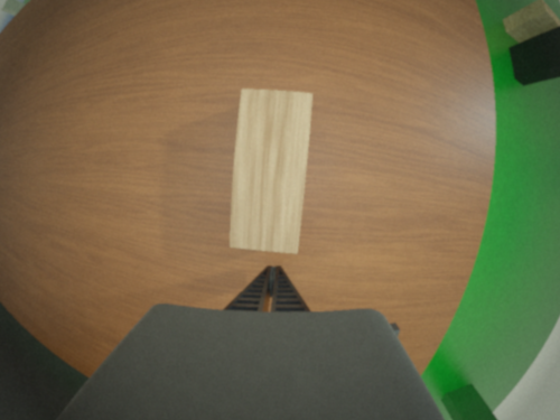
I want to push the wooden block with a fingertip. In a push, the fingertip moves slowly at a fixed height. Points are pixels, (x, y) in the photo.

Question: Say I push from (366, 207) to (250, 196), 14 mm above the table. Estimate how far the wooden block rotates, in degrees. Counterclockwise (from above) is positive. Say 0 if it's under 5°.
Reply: -41
